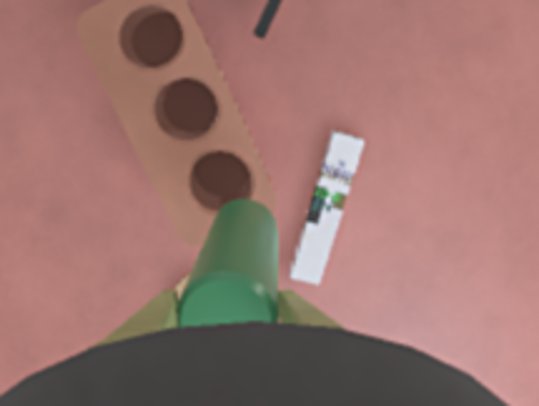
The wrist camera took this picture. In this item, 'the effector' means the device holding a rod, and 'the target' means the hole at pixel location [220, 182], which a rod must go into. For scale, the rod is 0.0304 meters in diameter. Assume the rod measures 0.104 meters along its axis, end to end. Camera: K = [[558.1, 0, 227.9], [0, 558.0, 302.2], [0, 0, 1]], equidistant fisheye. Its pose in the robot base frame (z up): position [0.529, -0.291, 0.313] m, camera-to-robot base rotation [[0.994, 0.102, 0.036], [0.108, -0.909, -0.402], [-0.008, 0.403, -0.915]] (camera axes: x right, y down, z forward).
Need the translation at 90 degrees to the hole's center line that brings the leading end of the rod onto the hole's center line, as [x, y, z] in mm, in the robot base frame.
[-13.9, 16.7, 0.0]

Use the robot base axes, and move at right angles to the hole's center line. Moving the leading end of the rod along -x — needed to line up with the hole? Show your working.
Move right ≈ -12.0 mm, along [0.99, 0.11, 0.00]
Move down in the image ≈ -18.1 mm, along [0.11, -0.99, 0.00]
x: -12.0 × 0.99 + -18.1 × 0.11 = -13.9 mm
Answer: Yes

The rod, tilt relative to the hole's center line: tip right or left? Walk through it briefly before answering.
Tip at (245,229)
50 mm back along its center line: (238,263)
If it were straight, that would be at (247,266)
The difference has a component of 9.6 px left
At about 2.63 px/mm, that's 9.6 / 2.63 = 3.7 mm
Its tail end leans asin(3.7 / 50) = 4° that way, so its tip points right
Answer: Right

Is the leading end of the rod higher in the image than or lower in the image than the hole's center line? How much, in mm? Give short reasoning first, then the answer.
Tip at (245,229), hole at (220,182)
Gap along the axis ≈ 21.1 mm
Pushed straight in, it lands at (244,217)
Its miss has a component of 35.4 px down in the image
Scale that way ≈ 1.95 px/mm
Offset = 35.4 / 1.95 = 18.2 mm
Answer: Lower, 18.2 mm

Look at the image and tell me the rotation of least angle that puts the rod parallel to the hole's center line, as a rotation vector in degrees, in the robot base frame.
[1, 4, 0]

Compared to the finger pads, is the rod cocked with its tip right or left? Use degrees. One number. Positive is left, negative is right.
-6

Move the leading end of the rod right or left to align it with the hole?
Left

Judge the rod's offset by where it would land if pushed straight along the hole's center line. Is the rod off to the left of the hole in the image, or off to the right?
It's off to the right.

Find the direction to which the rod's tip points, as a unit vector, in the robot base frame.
[0.08, -0.01, -1.00]

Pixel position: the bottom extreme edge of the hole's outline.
(220,212)

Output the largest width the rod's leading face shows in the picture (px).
56 px

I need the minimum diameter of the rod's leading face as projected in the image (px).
54 px

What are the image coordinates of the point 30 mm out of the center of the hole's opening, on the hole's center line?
(218,195)

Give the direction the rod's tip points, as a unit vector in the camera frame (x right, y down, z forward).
[0.08, -0.38, 0.92]
